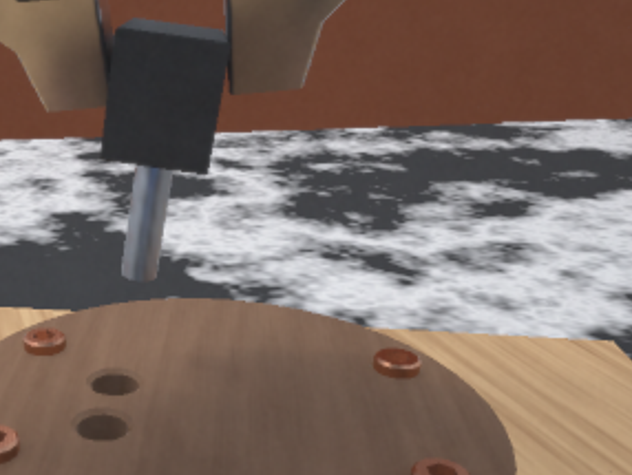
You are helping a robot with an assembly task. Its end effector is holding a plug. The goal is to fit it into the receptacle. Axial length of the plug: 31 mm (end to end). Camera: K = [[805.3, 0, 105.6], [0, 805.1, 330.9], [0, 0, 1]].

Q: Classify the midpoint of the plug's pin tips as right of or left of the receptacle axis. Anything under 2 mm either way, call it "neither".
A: right
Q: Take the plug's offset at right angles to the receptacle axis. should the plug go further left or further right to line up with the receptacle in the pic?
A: further left
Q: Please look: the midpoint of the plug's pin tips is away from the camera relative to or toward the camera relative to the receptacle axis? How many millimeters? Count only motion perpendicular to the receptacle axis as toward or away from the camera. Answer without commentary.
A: away, 8 mm
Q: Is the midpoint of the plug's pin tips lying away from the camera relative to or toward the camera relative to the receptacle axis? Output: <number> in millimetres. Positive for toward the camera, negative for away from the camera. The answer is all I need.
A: -8
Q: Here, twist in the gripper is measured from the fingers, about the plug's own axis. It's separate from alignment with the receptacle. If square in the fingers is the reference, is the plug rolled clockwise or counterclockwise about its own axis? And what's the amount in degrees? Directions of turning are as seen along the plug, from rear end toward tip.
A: 0°
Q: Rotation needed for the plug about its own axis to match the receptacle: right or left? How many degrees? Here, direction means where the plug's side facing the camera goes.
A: left, 3°
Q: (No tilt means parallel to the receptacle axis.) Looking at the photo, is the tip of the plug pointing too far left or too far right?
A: It's pointing too far left.
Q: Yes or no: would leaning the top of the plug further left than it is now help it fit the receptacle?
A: yes
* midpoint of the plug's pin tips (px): (141, 260)
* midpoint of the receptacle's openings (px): (108, 401)
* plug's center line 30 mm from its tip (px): (174, 36)
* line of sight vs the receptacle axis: 60°
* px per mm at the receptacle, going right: 7.1
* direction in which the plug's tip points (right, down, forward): [-0.12, 0.90, 0.41]
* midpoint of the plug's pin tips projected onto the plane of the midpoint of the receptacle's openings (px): (140, 374)
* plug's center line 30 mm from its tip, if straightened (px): (144, 34)
